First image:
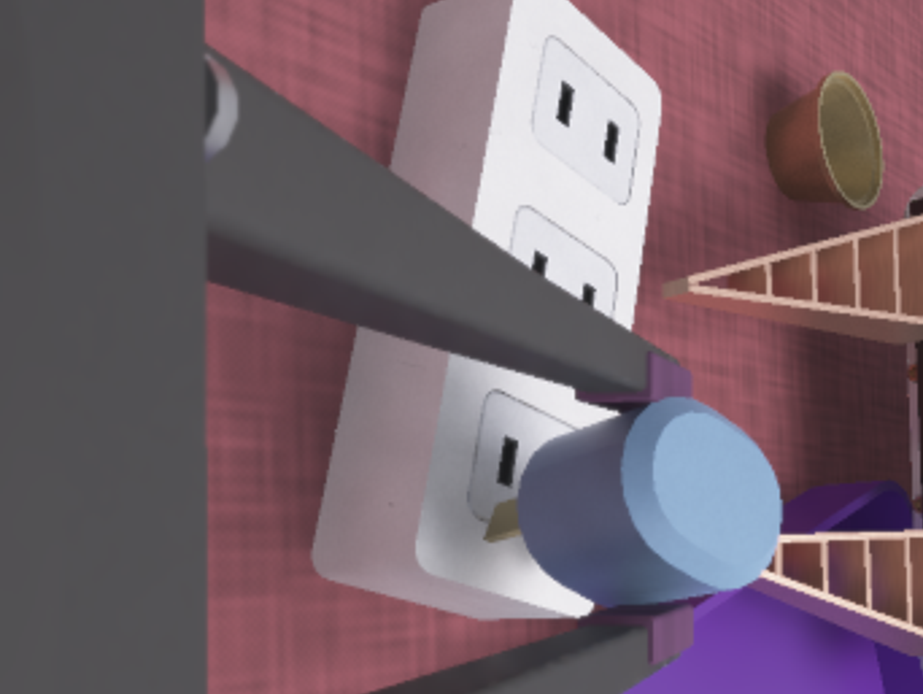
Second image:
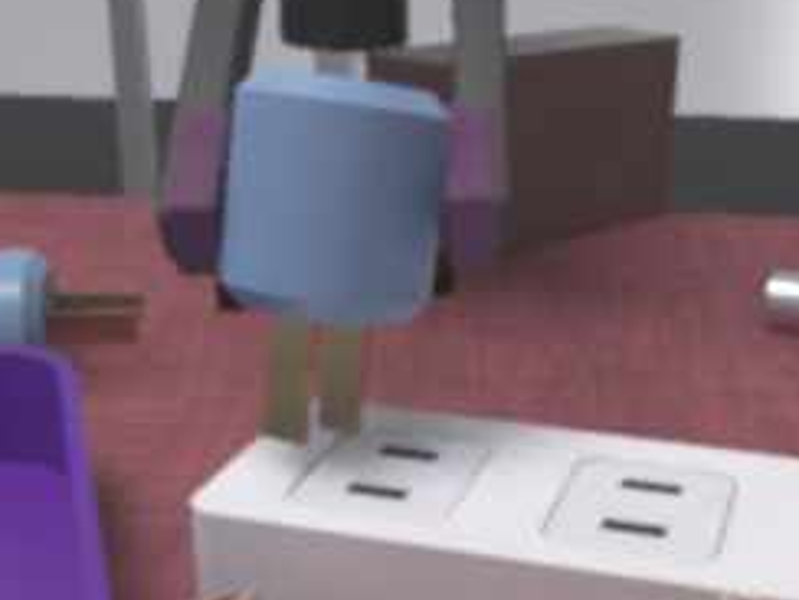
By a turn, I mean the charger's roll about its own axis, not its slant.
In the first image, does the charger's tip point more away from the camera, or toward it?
away
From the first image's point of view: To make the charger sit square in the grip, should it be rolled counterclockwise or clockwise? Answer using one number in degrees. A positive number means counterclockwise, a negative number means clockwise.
27
